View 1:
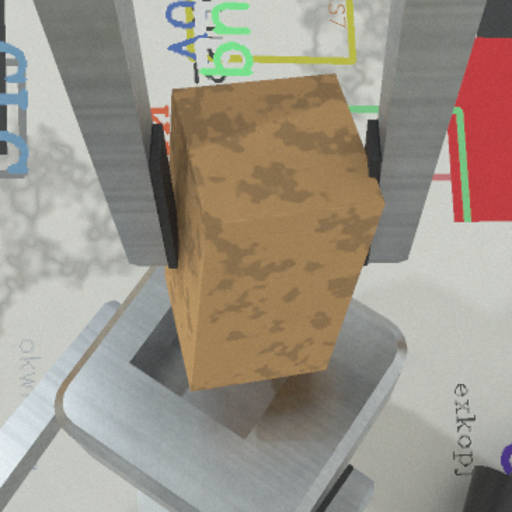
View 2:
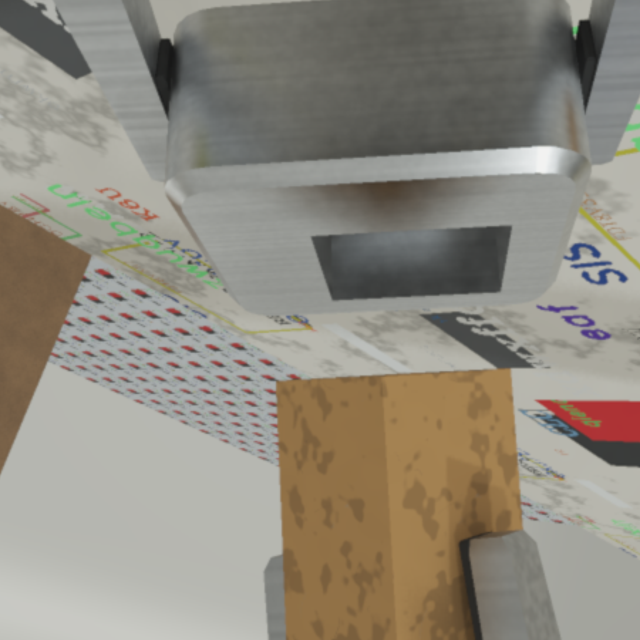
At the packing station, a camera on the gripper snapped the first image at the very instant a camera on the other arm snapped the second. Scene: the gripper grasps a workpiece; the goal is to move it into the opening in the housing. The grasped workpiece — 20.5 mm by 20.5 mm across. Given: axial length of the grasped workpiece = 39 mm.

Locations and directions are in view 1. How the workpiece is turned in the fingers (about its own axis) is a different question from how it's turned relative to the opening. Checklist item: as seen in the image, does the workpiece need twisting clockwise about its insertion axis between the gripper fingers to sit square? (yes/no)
Yes

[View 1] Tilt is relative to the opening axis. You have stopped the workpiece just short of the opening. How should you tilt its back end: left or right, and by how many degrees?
Left, 9.6°

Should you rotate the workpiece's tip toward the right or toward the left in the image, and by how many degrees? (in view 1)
Toward the right, 9.6°

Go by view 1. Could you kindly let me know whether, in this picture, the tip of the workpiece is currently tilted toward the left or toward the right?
The tip is tilted toward the left.

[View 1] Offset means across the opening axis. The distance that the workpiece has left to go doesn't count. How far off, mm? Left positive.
-3.2 mm

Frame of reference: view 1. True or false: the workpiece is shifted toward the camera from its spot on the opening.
True

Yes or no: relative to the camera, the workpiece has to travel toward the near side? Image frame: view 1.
No

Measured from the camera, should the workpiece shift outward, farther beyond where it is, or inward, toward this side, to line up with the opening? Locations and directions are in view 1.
Outward

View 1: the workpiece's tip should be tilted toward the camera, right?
no
